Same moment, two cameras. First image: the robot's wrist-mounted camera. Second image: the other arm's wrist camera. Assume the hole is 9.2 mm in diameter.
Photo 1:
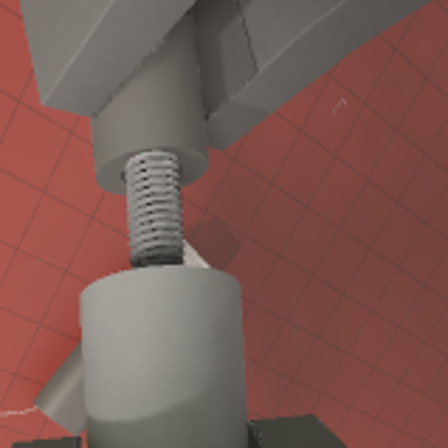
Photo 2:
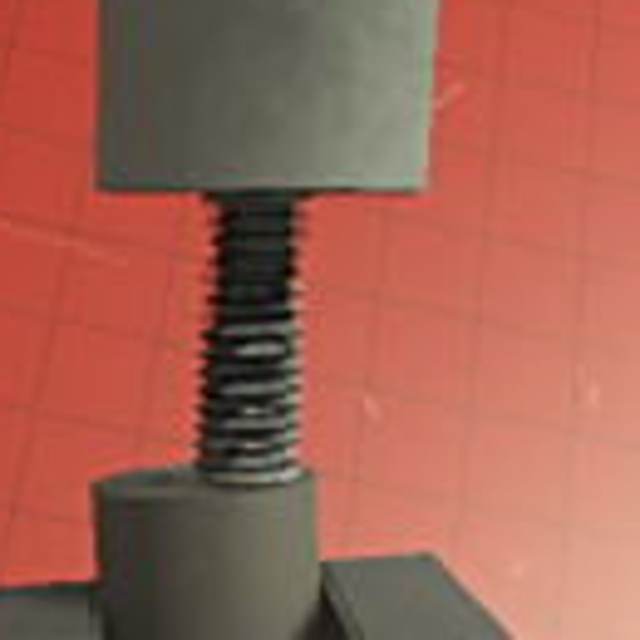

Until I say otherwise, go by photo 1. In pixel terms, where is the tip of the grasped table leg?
[152, 163]

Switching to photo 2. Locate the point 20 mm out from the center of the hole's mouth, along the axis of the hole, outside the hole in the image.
[188, 199]

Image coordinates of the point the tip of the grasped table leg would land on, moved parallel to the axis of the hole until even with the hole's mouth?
[245, 481]

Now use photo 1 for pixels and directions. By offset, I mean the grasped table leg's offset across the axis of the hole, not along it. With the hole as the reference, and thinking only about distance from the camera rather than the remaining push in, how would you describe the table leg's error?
Closer to the camera than the target

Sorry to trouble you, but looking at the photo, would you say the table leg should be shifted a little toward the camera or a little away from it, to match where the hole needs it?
away

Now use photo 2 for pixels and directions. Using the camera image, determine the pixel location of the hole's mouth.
[202, 478]

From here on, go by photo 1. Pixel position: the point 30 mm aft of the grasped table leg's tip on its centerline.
[162, 367]

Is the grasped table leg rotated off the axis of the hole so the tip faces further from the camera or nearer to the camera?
Further

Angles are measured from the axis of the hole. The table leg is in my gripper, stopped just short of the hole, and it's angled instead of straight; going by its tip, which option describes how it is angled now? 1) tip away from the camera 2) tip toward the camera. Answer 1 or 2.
1

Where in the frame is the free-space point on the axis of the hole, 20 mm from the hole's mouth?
[165, 304]

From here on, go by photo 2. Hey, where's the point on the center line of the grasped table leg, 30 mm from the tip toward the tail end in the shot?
[263, 29]

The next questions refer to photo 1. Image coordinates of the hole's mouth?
[152, 173]

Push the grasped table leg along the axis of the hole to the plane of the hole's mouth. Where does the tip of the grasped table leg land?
[152, 160]

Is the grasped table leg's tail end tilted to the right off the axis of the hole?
No

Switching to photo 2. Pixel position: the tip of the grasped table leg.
[244, 475]

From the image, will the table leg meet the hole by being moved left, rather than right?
Yes
